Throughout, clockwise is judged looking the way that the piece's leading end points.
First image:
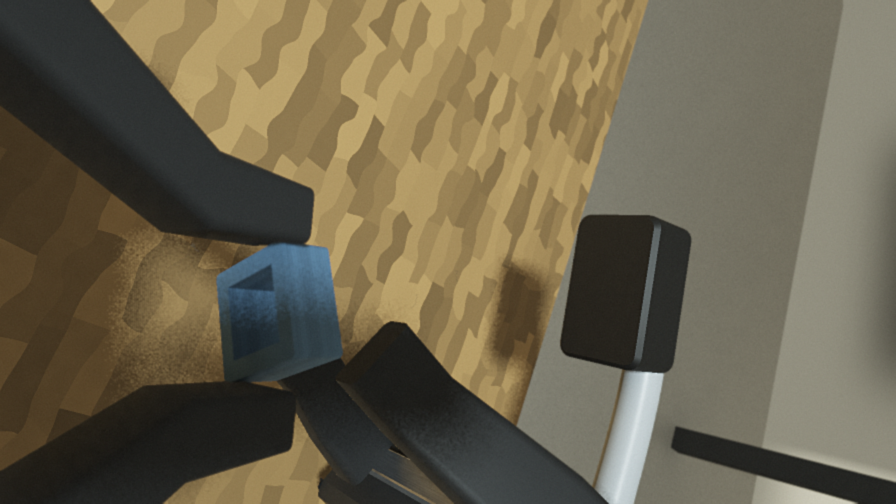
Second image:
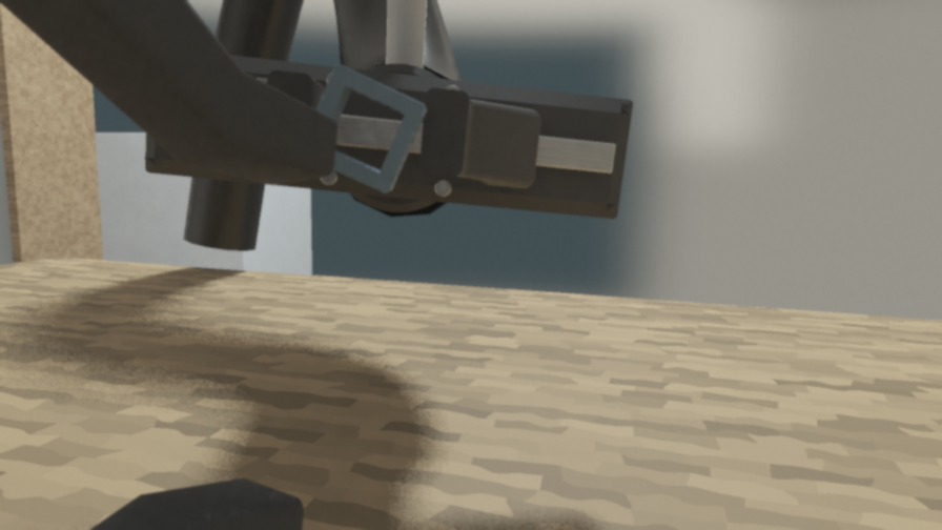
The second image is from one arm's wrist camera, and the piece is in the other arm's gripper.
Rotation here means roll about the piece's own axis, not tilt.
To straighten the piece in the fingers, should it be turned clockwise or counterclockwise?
clockwise
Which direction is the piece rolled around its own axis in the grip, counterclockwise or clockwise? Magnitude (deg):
counterclockwise, 18.9 degrees
